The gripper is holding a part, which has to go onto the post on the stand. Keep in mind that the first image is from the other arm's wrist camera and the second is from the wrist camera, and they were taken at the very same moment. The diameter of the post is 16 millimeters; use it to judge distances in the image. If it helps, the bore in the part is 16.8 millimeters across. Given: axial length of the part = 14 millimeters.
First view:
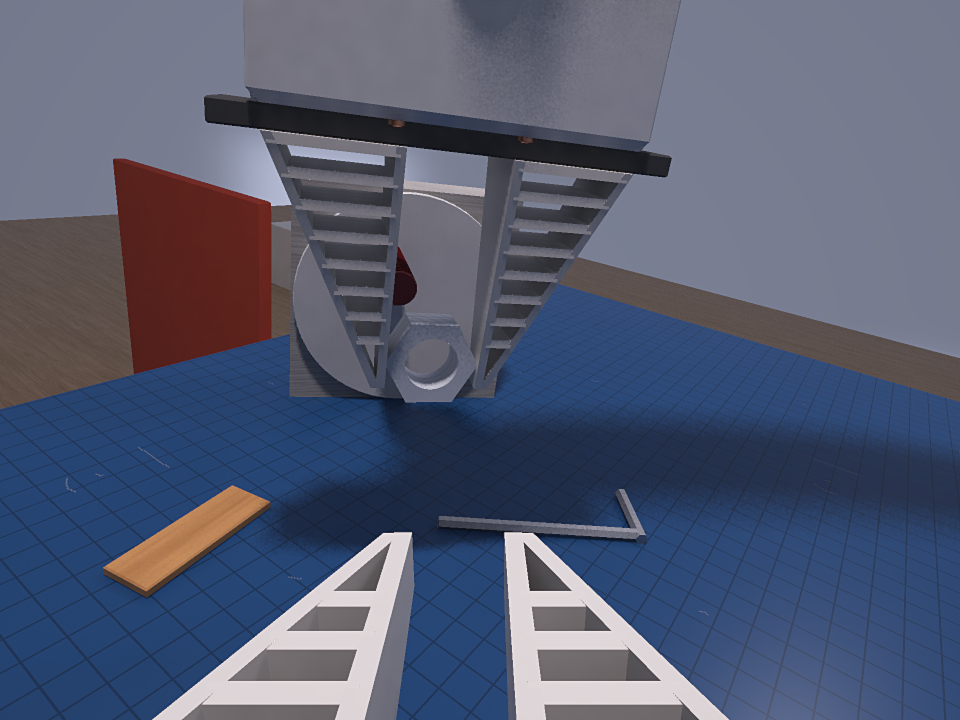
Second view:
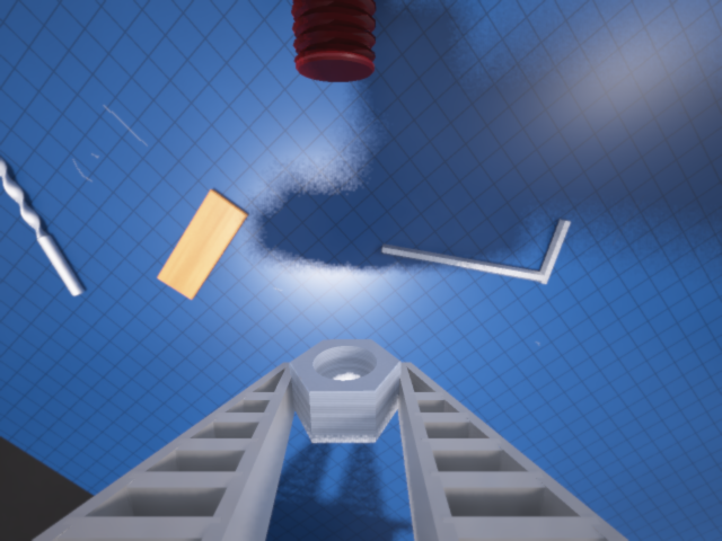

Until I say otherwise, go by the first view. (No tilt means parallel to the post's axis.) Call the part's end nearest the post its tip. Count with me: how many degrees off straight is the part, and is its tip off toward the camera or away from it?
3 degrees, away from the camera.

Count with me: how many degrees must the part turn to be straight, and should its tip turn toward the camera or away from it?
3 degrees, toward the camera.

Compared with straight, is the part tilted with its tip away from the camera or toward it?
It's tilted with its tip away from the camera.

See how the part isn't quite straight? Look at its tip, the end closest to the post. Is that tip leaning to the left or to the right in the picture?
Left

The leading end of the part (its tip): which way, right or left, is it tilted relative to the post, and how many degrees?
Left, 2°

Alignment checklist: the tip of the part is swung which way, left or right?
left

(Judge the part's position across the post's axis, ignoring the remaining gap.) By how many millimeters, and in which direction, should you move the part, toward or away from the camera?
0.8 mm toward the camera

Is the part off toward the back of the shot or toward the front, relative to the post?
Toward the back

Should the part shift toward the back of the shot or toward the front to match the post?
Toward the front
